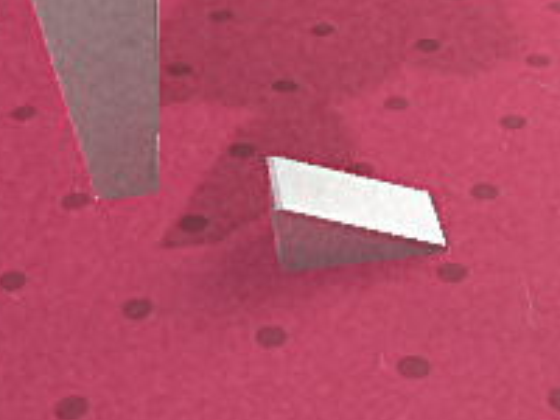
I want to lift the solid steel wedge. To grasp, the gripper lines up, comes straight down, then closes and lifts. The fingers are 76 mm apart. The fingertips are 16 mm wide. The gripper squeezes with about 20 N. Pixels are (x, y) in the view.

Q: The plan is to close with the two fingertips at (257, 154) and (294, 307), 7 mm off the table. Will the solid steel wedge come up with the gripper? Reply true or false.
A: true
